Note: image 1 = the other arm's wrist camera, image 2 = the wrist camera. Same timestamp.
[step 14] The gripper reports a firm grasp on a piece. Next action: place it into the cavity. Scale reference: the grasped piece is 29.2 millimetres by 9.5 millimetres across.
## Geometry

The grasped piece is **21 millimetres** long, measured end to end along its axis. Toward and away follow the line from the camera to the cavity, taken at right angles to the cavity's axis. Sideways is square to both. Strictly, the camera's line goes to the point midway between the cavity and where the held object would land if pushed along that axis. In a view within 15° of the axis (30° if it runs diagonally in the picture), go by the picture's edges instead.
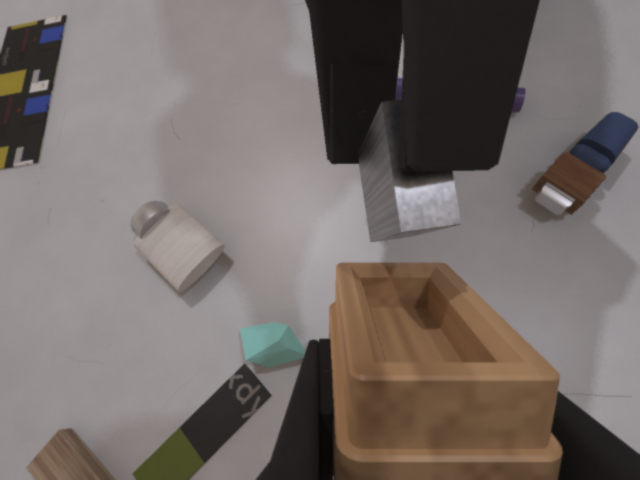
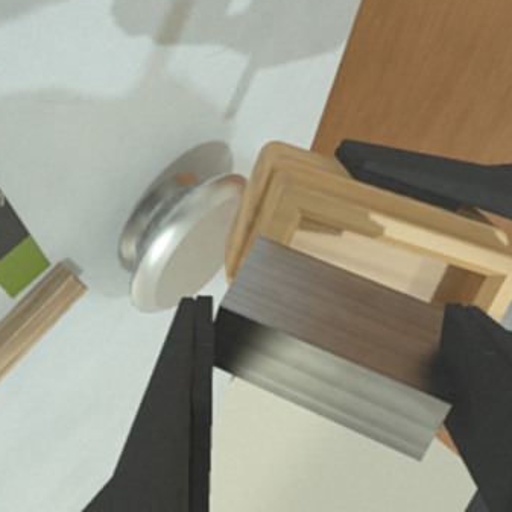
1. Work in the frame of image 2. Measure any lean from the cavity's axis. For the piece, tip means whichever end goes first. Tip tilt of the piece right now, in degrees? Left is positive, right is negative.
-18°
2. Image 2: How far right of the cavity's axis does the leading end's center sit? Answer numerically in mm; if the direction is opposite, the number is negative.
-7
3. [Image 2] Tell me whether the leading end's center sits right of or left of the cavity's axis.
Left
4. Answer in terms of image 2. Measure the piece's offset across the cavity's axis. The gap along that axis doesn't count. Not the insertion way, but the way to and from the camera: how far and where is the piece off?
8 mm too close to the camera
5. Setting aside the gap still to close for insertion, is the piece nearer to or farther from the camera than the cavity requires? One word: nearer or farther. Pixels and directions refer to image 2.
nearer
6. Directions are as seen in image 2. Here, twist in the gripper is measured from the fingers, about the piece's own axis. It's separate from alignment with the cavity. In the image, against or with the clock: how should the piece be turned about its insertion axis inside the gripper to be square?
against the clock
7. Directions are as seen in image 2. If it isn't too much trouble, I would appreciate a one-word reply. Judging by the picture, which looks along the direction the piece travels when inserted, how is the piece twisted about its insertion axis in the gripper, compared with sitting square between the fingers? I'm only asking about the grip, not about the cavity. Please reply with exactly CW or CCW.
CW
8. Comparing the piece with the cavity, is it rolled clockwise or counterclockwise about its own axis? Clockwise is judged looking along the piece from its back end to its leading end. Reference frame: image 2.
Counterclockwise
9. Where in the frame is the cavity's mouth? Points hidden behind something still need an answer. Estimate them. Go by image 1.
[413, 300]
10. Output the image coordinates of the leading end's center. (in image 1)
[407, 235]
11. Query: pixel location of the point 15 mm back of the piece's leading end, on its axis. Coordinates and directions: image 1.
[395, 158]
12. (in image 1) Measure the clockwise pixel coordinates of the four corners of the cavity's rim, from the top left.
[360, 269], [429, 269], [503, 354], [387, 354]
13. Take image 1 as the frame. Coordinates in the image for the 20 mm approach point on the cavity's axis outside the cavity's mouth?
[421, 183]
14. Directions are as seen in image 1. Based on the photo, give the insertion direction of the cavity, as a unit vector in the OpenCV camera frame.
[0.00, 0.97, 0.24]
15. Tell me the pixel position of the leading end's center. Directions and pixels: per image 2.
[337, 294]
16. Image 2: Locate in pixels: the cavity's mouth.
[381, 288]
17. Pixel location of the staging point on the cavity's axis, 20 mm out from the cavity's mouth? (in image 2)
[423, 360]
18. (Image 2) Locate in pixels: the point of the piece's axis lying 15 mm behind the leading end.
[324, 353]
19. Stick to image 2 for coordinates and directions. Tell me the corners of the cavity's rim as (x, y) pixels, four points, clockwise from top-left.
[303, 220], [492, 280], [454, 352], [271, 296]
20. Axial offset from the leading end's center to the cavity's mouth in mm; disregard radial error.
9 mm
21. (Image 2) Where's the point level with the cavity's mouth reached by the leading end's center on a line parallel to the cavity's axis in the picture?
[325, 267]
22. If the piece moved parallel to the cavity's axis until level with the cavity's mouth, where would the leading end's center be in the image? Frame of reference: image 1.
[404, 279]
